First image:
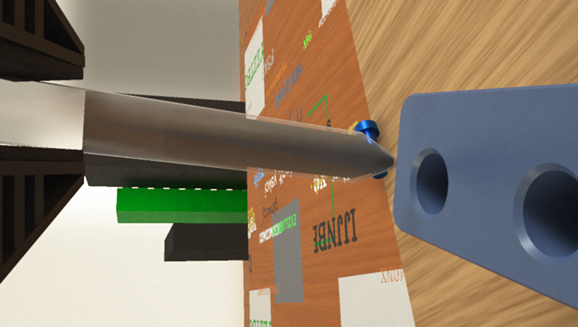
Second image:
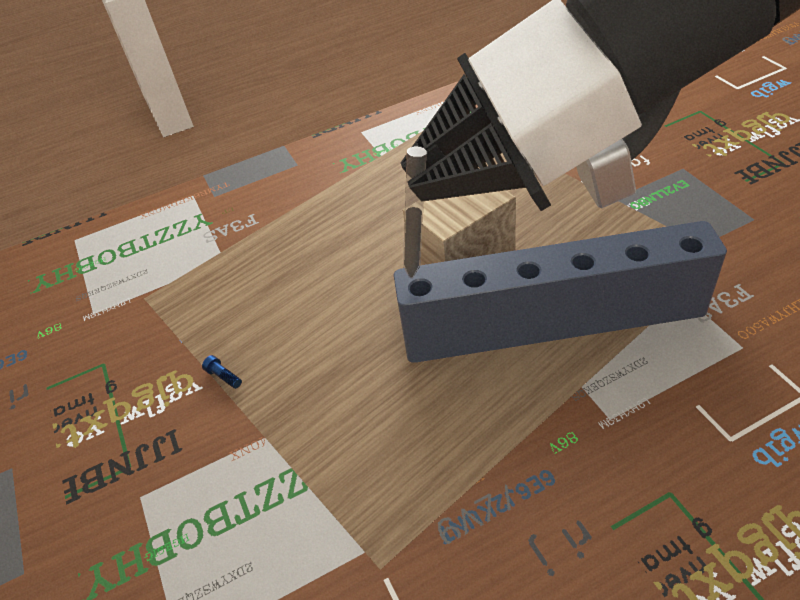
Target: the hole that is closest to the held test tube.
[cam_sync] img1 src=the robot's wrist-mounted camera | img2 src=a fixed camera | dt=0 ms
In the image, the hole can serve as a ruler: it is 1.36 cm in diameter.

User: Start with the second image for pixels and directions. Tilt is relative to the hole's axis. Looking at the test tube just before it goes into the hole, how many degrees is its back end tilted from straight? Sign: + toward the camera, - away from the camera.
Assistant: -5°
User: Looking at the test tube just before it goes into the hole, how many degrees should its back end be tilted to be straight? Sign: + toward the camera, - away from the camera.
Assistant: +5°
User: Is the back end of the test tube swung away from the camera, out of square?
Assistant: Yes
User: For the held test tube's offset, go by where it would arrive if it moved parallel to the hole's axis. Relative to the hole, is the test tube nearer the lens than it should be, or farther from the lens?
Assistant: Farther
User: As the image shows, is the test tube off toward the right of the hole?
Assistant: No
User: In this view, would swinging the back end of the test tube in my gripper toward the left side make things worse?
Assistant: No
